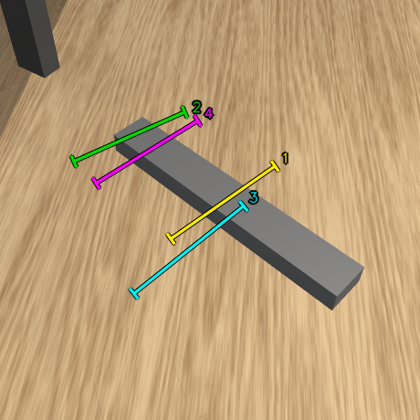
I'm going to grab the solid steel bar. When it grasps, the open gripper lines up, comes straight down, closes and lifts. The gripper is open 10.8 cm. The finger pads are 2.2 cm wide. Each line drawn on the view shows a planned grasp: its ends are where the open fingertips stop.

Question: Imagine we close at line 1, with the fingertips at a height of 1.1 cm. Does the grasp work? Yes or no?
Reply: Yes
